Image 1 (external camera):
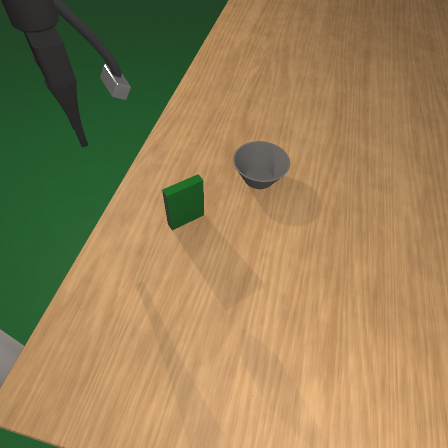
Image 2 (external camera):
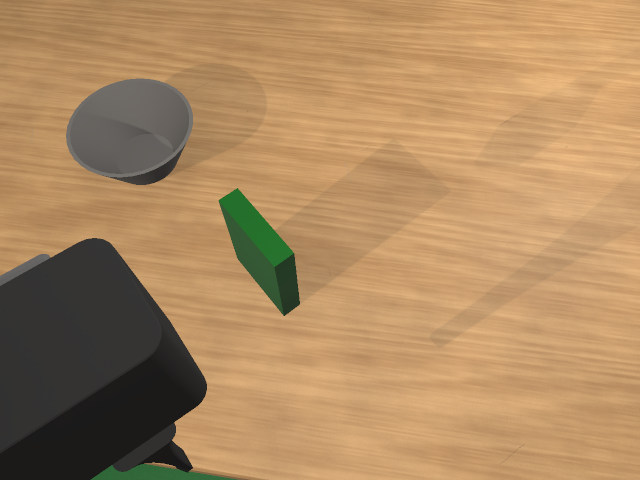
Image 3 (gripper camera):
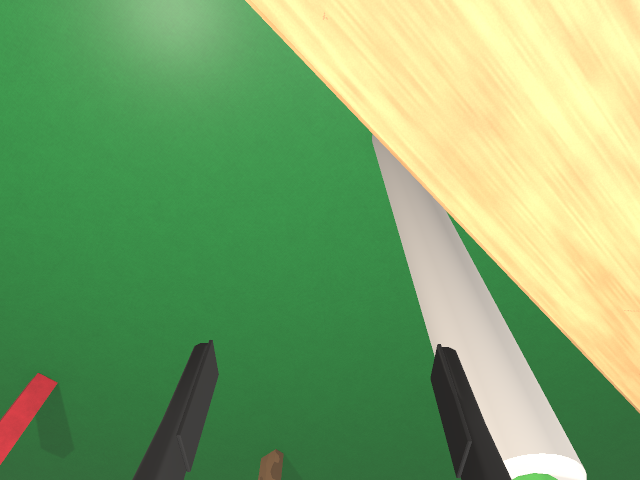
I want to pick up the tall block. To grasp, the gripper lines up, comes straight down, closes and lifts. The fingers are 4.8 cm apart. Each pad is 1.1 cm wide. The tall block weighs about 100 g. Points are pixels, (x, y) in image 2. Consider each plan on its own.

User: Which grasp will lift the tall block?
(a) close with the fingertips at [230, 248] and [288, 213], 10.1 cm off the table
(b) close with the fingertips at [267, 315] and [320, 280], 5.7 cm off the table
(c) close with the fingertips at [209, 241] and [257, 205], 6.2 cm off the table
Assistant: (c)

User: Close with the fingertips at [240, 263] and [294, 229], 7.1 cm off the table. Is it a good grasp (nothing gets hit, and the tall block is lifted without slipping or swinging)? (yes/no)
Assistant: yes

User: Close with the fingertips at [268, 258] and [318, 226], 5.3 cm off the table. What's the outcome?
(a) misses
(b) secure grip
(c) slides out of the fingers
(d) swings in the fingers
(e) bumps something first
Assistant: e
